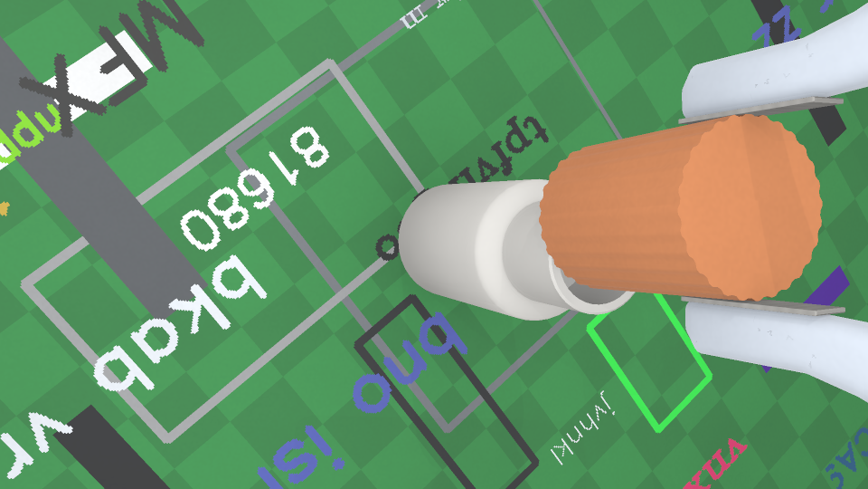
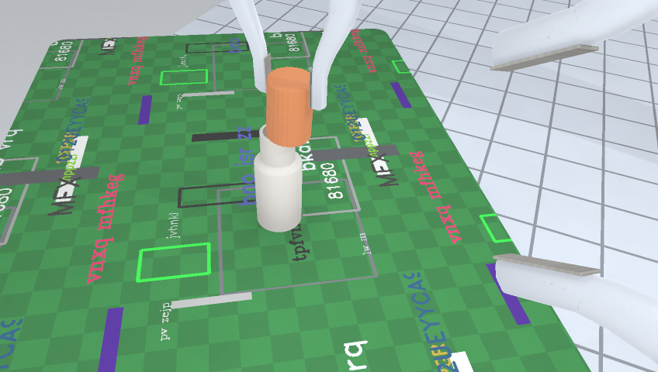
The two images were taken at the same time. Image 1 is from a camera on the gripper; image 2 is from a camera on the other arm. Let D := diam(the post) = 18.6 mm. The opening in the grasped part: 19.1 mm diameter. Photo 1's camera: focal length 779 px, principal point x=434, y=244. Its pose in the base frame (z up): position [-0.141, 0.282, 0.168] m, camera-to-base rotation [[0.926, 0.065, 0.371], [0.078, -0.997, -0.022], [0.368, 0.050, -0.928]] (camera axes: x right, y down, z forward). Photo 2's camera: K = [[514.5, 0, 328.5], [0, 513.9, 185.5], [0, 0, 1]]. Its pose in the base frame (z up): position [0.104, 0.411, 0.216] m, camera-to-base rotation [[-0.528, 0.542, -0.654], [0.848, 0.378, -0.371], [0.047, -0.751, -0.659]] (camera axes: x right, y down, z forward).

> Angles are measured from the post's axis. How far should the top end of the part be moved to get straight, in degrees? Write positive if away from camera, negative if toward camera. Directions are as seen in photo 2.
+2°

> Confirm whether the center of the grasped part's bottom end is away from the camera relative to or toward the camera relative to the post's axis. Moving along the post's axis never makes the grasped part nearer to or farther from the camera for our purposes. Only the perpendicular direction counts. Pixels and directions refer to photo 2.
toward

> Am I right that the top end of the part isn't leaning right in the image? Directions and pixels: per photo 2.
No

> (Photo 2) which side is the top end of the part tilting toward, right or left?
right
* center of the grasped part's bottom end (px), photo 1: x=601, y=216
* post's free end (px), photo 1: x=600, y=257
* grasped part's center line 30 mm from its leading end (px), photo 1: x=742, y=207
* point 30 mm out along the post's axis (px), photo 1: x=736, y=272
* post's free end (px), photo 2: x=277, y=131
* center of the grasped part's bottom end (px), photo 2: x=288, y=133
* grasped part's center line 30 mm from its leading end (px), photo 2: x=290, y=82
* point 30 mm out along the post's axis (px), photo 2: x=276, y=79
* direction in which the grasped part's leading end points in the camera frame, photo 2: [-0.09, 0.72, 0.68]
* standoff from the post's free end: 0.8 mm
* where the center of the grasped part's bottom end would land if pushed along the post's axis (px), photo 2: x=288, y=134
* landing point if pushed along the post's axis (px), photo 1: x=598, y=216

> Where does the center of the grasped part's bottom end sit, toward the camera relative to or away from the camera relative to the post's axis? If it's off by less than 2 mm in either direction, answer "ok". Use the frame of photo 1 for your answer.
ok
